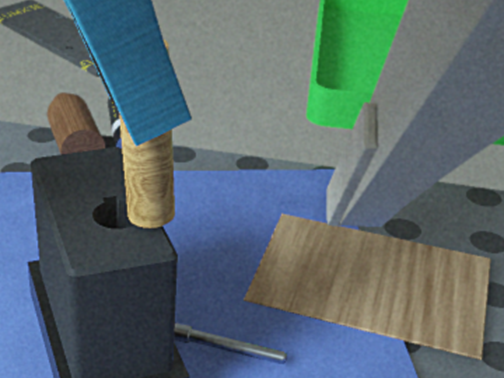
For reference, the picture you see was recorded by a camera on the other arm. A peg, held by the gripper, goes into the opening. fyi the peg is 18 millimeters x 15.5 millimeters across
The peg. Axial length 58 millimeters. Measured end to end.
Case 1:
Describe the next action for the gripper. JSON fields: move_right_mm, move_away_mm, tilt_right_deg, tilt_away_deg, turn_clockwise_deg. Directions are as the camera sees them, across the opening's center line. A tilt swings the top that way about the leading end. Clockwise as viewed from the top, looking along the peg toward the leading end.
{"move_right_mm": -11.4, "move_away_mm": 3.9, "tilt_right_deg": 4, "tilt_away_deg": 1, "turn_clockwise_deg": 0}
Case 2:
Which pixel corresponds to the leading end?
(151, 213)
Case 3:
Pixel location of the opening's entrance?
(117, 214)
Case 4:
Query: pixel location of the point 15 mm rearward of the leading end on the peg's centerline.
(149, 174)
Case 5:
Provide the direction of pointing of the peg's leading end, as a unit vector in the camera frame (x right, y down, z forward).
[0.05, 0.76, 0.64]
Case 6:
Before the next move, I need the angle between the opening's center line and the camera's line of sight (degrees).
55
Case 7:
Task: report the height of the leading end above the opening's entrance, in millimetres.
3.1
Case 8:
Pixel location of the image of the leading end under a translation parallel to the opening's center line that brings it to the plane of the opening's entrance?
(151, 221)
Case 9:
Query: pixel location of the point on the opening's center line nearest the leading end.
(117, 206)
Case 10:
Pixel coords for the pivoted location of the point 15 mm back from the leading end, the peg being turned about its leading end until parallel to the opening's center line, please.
(152, 174)
